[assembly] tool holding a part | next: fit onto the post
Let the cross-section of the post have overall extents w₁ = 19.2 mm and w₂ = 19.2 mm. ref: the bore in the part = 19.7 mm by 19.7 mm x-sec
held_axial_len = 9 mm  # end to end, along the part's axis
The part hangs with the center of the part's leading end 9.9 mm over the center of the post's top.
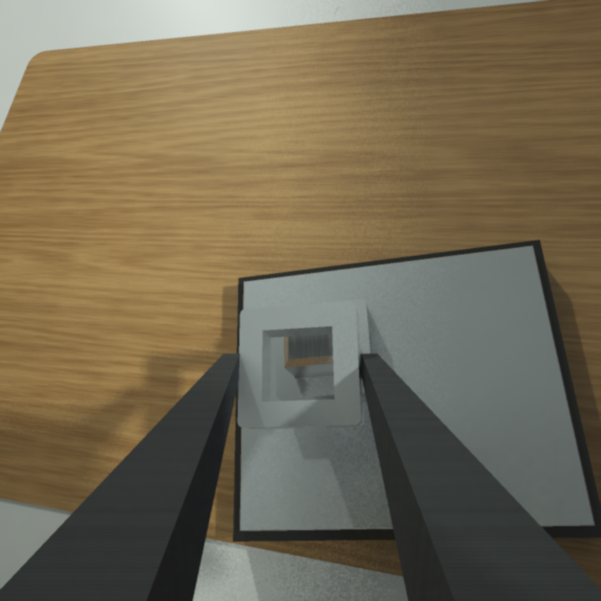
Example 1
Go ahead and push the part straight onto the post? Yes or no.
No. Swing the part's upper end 2° left and 4° up in the image, pivoting on its bottom. Shift the part 14 mm up in the image. Then push it straight on.
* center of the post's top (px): [311, 333]
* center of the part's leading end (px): [303, 369]
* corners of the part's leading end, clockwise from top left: [249, 317], [358, 310], [364, 426], [247, 429]
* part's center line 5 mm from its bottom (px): [300, 366]
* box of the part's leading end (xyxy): [247, 310, 364, 429]
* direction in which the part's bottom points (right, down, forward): [0.20, 0.29, 0.94]
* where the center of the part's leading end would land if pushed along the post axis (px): [311, 376]
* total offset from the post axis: 14 mm
